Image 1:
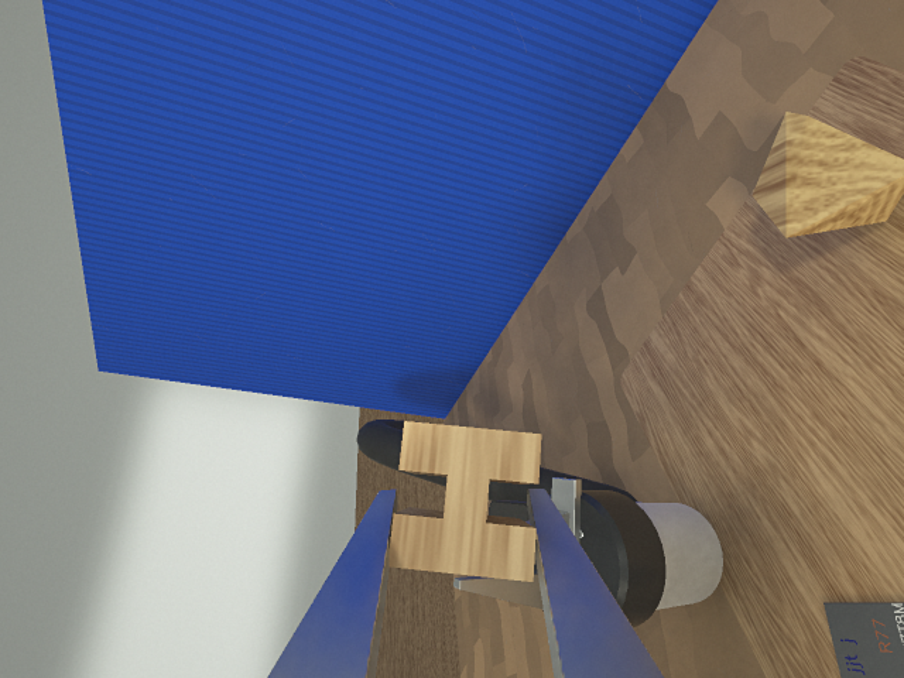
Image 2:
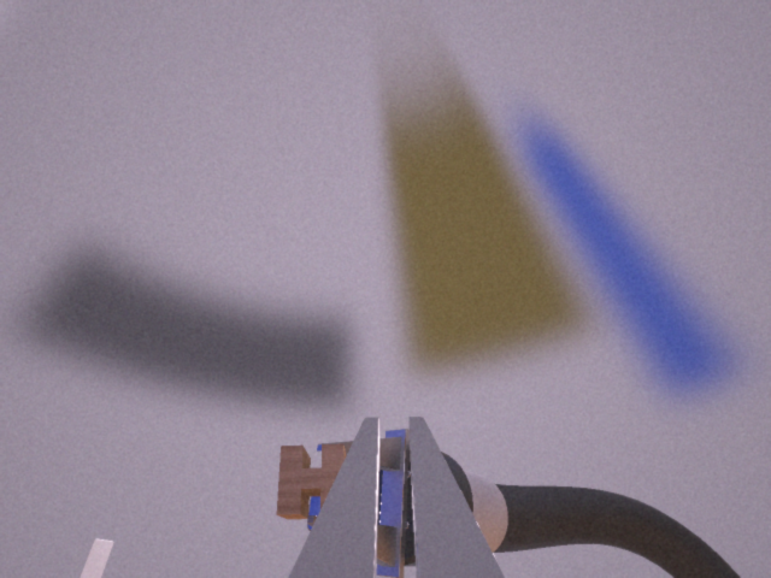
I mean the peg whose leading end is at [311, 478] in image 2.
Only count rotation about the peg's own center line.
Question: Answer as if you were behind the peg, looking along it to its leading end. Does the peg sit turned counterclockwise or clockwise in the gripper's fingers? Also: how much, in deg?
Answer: clockwise, 6°
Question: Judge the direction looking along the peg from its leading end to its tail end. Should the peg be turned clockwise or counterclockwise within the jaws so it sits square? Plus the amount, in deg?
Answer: clockwise, 6°
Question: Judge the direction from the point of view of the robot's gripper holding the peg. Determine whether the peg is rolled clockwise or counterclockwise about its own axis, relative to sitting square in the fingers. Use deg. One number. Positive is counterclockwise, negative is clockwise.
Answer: -6
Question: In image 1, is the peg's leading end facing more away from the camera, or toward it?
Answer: away
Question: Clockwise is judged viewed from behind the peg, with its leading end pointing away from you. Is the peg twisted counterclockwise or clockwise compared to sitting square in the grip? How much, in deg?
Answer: clockwise, 6°
